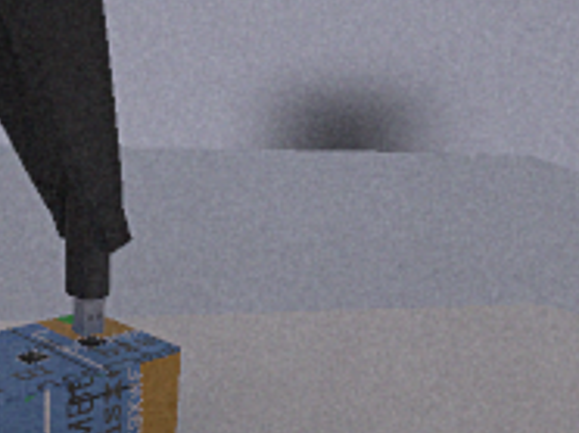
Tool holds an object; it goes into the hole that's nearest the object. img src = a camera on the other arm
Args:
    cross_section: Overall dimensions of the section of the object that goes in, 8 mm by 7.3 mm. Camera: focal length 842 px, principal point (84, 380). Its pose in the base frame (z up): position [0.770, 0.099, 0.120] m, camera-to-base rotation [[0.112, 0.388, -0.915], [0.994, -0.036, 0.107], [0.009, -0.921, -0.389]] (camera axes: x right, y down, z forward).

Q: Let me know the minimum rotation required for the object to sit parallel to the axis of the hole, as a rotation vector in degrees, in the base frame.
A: [0, 1, 0]
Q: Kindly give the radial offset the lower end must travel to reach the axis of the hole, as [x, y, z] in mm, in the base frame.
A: [-0.7, 1.7, 0.0]
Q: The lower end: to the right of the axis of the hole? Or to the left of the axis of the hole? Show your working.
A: Lower end at (86, 331), hole at (91, 341)
Gap along the axis ≈ 3.6 mm
Pushed straight in, it lands at (86, 342)
Its miss has a component of 5.2 px left
Scale that way ≈ 3.22 px/mm
Offset = 5.2 / 3.22 = 1.6 mm
=> Left
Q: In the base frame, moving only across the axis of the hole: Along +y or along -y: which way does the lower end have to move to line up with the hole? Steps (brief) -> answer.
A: Move right ≈ 1.6 mm, along [0.12, 0.99, 0.00]
Move to the far side ≈ 0.9 mm, along [-0.99, 0.12, 0.00]
y: 1.6 × 0.99 + 0.9 × 0.12 = 1.7 mm
=> +y
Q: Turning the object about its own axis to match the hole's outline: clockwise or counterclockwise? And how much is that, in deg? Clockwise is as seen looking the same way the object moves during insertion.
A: Unclear from this view: probably between 41° clockwise and 15° counterclockwise. A closer look or another angle would help.
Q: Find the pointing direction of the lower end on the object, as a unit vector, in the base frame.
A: [0.01, -0.01, -1.00]
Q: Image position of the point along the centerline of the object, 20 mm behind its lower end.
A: (87, 268)
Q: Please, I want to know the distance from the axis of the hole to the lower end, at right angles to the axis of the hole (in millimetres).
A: 1.8
